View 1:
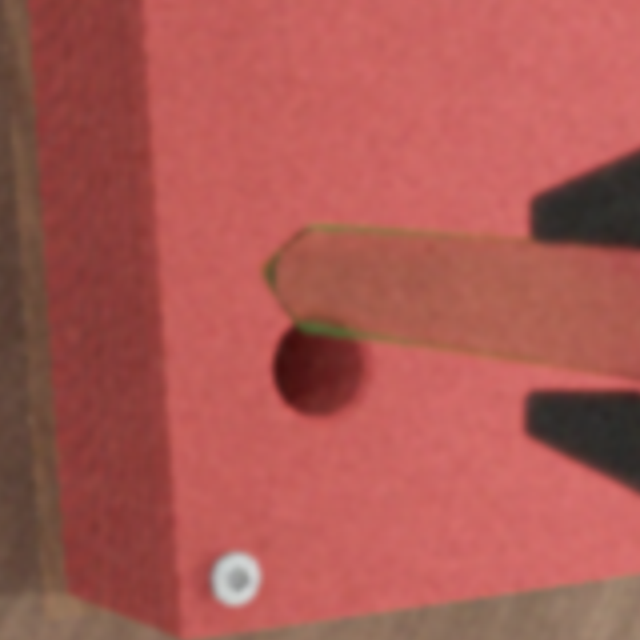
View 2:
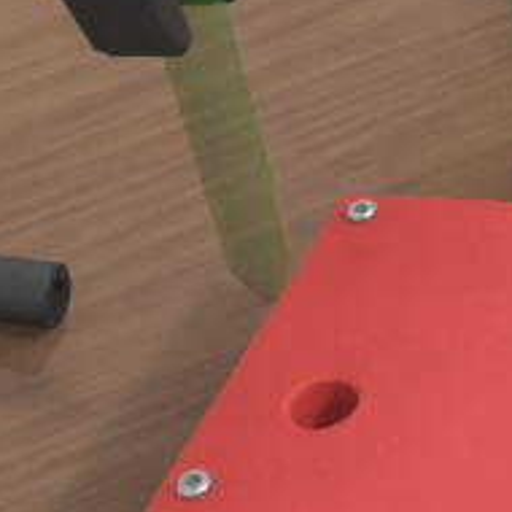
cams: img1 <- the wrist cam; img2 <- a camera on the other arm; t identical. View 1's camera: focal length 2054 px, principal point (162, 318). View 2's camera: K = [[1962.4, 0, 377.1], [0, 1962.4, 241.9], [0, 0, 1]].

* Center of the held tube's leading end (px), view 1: (270, 271)
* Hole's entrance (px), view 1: (321, 367)
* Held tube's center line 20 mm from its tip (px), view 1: (394, 285)
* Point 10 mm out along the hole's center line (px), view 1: (370, 371)
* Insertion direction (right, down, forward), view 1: [-0.39, -0.02, 0.92]
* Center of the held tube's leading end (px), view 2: (271, 298)
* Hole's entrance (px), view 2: (321, 401)
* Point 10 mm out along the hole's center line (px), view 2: (304, 348)
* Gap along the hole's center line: 10 mm
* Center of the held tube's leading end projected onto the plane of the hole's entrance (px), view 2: (288, 349)
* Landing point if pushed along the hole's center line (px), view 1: (225, 272)
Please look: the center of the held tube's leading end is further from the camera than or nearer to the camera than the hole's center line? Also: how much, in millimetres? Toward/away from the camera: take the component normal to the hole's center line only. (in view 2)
14 mm further
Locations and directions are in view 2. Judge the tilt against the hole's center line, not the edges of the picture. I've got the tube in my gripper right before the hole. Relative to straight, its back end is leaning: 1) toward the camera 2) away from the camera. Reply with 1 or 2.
1
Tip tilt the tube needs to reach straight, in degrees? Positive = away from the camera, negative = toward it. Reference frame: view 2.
-6.0°
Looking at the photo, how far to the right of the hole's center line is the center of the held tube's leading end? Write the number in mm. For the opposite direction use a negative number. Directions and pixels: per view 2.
-2
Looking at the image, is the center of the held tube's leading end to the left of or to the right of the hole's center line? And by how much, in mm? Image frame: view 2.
2 mm left
